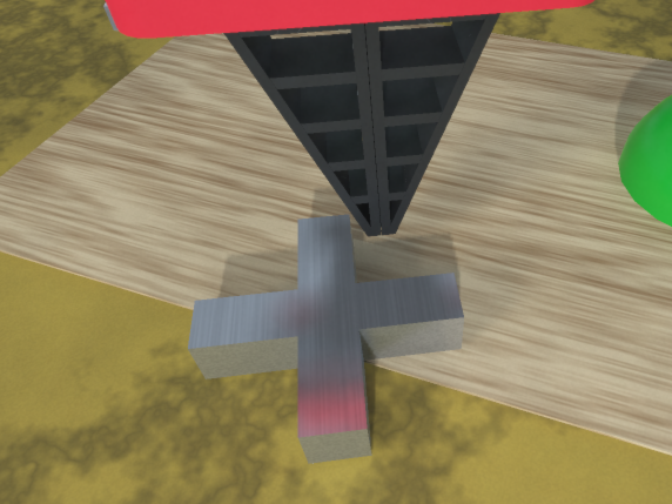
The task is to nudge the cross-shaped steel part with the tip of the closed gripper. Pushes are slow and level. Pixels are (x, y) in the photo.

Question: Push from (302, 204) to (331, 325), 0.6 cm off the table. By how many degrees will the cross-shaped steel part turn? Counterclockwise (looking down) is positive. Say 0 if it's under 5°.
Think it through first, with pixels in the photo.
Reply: In the photo, it goes mostly down.
The center of mass is at (331, 325). Projected to the push's height, it's at (332, 330).
The push's line passes through the center of mass.
Pushing down, through the center of mass, slides it with almost no turn.
Answer: 0
